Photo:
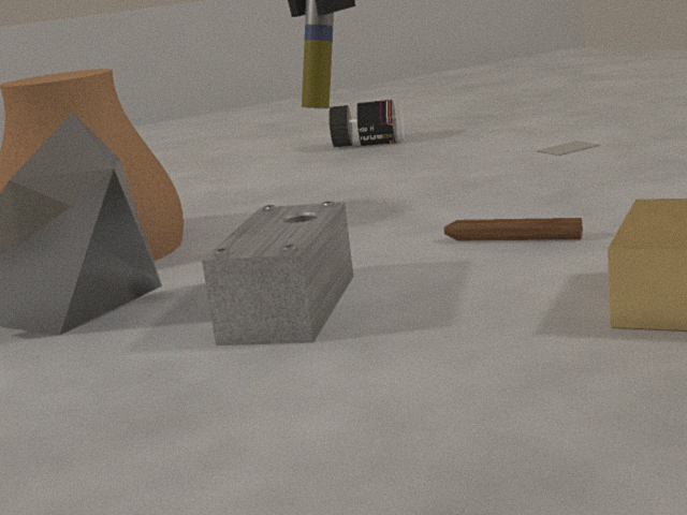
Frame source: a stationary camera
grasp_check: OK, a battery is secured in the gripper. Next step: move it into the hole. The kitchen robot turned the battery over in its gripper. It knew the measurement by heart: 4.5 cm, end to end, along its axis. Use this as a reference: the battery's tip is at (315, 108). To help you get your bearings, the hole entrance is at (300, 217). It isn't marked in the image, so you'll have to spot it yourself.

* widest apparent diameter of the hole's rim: 33 px
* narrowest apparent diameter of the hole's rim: 8 px
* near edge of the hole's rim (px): (301, 221)
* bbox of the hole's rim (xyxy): [284, 213, 317, 222]
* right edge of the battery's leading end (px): (328, 109)
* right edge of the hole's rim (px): (317, 215)
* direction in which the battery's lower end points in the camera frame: [-0.05, 0.99, 0.13]
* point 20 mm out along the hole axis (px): (293, 165)
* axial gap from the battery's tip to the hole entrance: 39.5 mm
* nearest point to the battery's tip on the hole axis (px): (287, 114)
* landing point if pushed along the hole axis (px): (328, 210)
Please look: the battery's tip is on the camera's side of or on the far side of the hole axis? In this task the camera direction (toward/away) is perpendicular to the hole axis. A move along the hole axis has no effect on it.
far side
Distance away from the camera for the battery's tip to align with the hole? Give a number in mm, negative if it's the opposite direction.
-5.7
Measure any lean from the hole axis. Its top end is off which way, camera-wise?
Away from the camera.
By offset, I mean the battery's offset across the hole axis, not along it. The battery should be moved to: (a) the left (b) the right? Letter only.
a
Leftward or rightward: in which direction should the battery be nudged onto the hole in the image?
Leftward
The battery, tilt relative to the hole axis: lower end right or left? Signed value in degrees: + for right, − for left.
-10
